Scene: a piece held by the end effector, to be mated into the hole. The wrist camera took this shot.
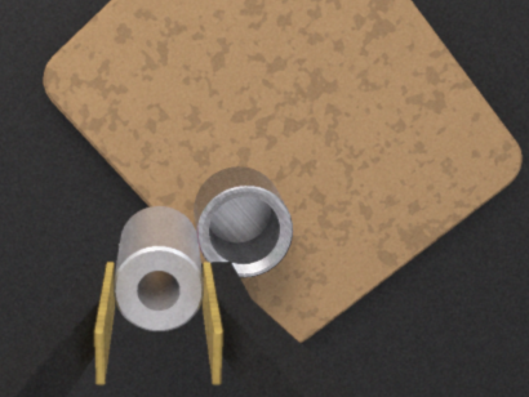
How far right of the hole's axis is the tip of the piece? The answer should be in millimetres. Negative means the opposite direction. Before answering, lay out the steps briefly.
Tip at (159, 243), hole at (245, 233)
Gap along the axis ≈ 19.5 mm
Pushed straight in, it lands at (159, 220)
Its miss has a component of 82.7 px left
Scale that way ≈ 3.86 px/mm
Offset = 82.7 / 3.86 = 21.4 mm
Answer: -21.4
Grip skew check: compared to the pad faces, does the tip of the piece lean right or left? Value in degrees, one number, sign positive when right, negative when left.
0
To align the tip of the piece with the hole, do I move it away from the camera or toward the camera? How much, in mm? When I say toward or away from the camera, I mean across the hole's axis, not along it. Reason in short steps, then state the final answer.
Tip at (159, 243), hole at (245, 233)
Gap along the axis ≈ 19.5 mm
Pushed straight in, it lands at (159, 220)
Its miss has a component of 27.2 px toward the camera
Scale that way ≈ 3.69 px/mm
Offset = 27.2 / 3.69 = 7.4 mm
Answer: 7.4 mm away
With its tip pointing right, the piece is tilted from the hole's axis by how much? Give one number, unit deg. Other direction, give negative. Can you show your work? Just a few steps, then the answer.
Tip at (159, 243)
30 mm back along its center line: (158, 290)
If it were straight, that would be at (158, 290)
The difference has a component of 0.4 px left
At about 4.95 px/mm, that's 0.4 / 4.95 = 0.1 mm
Its tail end leans asin(0.1 / 30) = 0° that way
Answer: 0
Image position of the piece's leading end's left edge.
(121, 250)
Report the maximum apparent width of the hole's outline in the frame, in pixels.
72
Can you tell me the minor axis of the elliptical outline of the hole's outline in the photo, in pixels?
67
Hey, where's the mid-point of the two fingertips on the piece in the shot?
(158, 284)
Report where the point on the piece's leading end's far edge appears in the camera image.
(165, 279)
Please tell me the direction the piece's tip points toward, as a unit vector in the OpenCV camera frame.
[0.00, -0.35, 0.94]
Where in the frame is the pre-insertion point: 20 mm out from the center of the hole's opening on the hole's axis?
(253, 258)
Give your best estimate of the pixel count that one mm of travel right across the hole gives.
3.9
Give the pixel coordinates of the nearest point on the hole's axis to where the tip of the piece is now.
(253, 257)
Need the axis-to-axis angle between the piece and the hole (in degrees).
0
